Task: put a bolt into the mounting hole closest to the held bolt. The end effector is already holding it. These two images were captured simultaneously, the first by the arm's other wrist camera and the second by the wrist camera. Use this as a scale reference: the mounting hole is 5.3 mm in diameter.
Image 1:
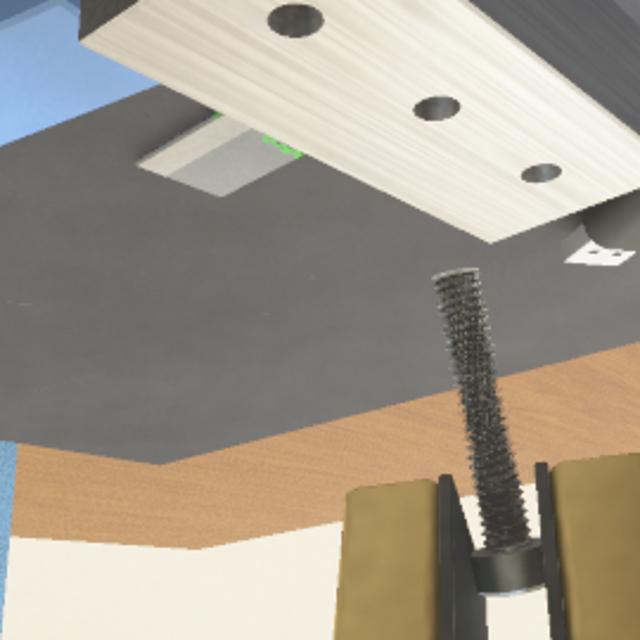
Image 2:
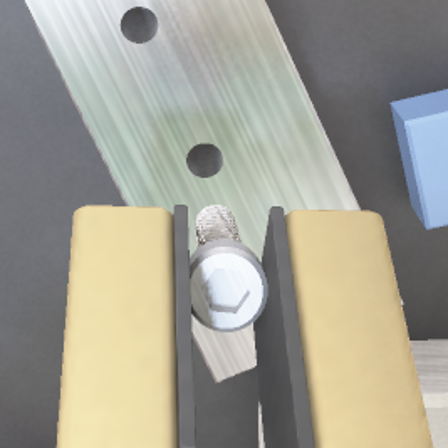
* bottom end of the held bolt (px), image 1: (454, 272)
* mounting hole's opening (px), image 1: (437, 108)
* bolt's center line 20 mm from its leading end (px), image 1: (494, 473)
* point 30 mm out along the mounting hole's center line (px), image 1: (466, 375)
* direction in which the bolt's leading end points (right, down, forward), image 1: [-0.19, -0.97, 0.18]
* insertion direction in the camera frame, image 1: [-0.09, -0.90, 0.43]
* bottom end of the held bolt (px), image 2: (215, 224)
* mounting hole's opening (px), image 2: (204, 160)
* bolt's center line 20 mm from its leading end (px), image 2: (221, 263)
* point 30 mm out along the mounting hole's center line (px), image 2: (222, 268)
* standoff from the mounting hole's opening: 19 mm
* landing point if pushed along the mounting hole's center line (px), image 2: (204, 161)
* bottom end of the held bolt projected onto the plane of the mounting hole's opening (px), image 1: (436, 108)
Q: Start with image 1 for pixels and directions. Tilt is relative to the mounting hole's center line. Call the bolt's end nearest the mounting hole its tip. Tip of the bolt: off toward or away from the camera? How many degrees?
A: Toward, 15°
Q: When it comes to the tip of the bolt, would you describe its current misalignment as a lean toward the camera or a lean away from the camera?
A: Toward
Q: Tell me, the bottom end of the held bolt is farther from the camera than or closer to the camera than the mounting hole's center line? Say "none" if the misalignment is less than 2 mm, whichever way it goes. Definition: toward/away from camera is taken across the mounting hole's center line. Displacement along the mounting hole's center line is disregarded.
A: none
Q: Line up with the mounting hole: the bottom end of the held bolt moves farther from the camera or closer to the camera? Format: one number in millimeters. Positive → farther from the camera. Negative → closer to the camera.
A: 0
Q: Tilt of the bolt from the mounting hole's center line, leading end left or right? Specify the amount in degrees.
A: 5 degrees left
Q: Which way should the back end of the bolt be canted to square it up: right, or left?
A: It should be canted left.
